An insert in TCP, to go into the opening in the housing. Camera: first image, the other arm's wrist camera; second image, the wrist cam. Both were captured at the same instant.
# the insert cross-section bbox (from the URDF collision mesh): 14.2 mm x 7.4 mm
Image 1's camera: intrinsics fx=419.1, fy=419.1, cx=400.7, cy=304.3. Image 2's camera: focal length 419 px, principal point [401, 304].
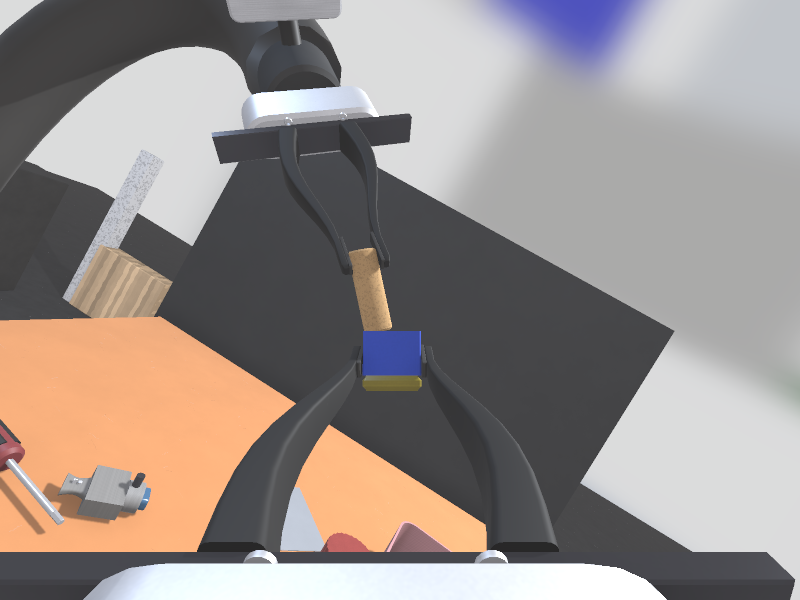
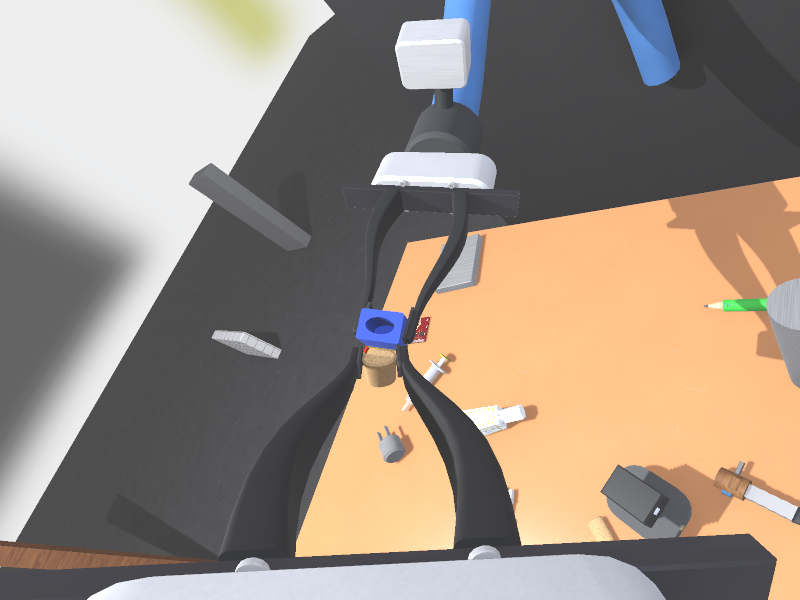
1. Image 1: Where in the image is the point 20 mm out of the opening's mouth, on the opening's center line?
[392, 285]
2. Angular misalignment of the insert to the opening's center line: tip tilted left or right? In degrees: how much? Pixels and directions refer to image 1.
Right, 12°
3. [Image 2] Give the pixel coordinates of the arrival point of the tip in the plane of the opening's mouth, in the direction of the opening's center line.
[382, 380]
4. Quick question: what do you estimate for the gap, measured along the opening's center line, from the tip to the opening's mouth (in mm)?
1.6 mm
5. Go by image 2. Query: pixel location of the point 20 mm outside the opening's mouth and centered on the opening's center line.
[368, 314]
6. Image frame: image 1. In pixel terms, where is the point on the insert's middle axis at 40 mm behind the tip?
[361, 251]
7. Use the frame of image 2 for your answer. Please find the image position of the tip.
[381, 380]
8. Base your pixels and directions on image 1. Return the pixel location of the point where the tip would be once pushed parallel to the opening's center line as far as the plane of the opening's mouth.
[378, 334]
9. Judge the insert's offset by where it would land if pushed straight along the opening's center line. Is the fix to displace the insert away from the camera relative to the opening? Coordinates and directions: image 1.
No
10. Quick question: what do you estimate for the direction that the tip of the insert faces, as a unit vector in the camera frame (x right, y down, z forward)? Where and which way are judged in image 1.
[0.21, 0.98, 0.01]
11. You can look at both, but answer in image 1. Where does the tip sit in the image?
[378, 331]
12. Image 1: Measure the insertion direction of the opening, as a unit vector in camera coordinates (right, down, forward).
[0.00, 0.99, -0.12]
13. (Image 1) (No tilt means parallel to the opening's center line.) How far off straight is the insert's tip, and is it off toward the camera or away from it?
7°, away from the camera
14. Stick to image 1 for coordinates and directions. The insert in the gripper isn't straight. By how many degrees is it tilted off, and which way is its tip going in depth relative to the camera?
7°, tip away from the camera
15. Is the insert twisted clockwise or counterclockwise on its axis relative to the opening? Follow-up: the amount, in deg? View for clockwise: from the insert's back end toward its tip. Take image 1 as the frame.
Counterclockwise, 19°
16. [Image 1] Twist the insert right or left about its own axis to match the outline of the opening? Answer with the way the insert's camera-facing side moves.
Left
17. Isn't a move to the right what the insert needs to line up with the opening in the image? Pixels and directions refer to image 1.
Yes
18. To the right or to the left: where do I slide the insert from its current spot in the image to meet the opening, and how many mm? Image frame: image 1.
To the right, 6.1 mm
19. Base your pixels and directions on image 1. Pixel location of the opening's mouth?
[392, 331]
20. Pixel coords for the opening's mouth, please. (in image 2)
[379, 325]
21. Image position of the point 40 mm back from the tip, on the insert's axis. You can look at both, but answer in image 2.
[379, 357]
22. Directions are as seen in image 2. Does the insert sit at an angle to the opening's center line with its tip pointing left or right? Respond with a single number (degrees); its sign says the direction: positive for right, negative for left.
-13
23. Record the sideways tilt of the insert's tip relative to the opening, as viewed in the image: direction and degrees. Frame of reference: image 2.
Left, 13°
